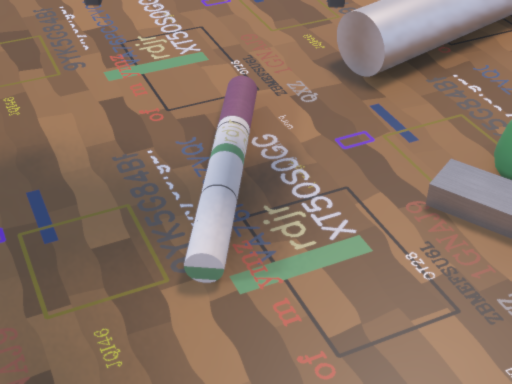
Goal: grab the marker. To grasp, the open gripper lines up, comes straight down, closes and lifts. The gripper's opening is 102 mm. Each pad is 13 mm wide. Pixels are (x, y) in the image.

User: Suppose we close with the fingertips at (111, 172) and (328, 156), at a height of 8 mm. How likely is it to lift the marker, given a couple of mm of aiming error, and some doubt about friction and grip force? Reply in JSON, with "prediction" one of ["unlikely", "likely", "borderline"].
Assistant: {"prediction": "borderline"}
